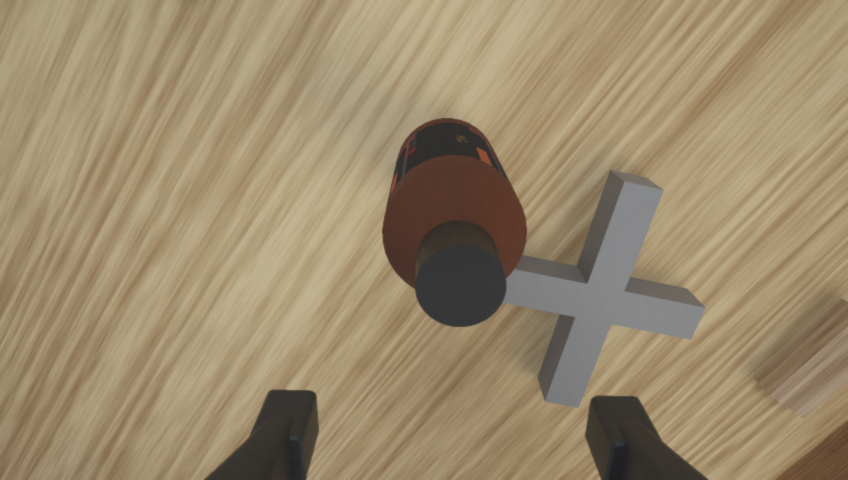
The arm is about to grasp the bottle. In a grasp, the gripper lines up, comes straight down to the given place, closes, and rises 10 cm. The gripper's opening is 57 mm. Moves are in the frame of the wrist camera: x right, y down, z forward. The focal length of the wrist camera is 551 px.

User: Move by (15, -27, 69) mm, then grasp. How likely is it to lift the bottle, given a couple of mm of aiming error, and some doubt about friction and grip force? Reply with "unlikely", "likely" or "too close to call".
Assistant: likely
